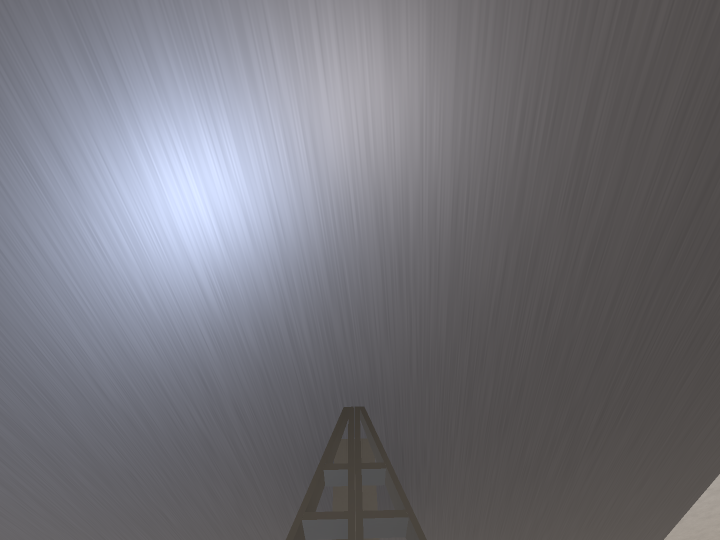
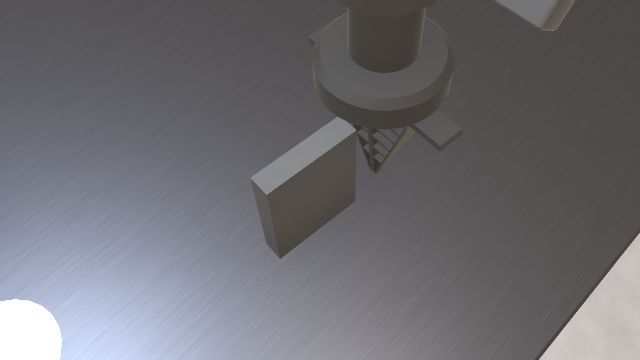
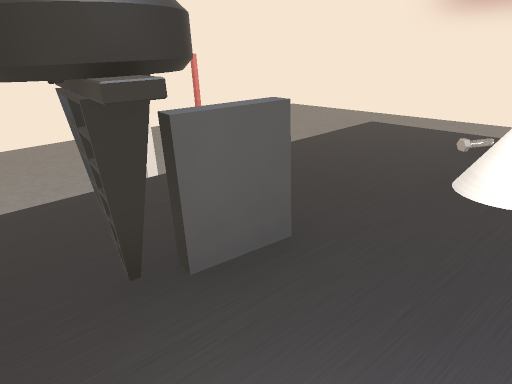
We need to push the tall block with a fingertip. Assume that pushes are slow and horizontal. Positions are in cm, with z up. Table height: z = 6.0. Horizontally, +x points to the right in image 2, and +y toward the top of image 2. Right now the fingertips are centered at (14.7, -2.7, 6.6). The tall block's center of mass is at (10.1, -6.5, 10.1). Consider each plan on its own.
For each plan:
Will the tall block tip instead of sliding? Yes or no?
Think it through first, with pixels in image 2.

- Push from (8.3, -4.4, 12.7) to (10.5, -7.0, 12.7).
Center of mass: (308, 190)
Path: (277, 140) to (312, 174)
The push is 6.7 cm up, and the edge of the base is 0.8 cm past the center of mass.
Tipping takes table friction over about 0.1, and most tables have more.
Answer: Yes

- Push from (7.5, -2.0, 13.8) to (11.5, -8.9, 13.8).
Center of mass: (308, 190)
Path: (264, 98) to (328, 191)
The push is 7.8 cm up, and the edge of the base is 0.8 cm past the center of mass.
Tipping takes table friction over about 0.1, and most tables have more.
Answer: Yes

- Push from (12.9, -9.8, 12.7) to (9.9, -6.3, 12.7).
Center of mass: (308, 190)
Path: (353, 214) to (302, 164)
The push is 6.7 cm up, and the edge of the base is 0.8 cm past the center of mass.
Tipping takes table friction over about 0.1, and most tables have more.
Answer: Yes
